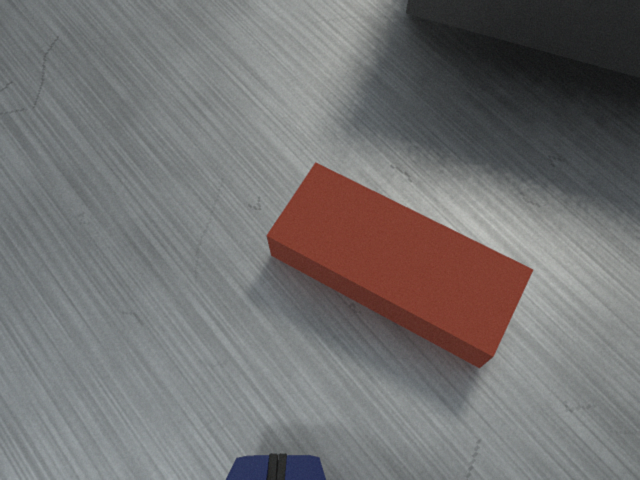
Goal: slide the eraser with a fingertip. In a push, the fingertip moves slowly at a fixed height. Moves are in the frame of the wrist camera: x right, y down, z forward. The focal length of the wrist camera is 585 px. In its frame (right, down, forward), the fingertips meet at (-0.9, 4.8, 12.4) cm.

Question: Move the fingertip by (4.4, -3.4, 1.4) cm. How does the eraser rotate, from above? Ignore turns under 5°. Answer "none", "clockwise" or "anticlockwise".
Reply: anticlockwise

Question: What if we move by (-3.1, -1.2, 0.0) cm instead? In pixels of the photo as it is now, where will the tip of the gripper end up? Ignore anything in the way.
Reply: (132, 408)
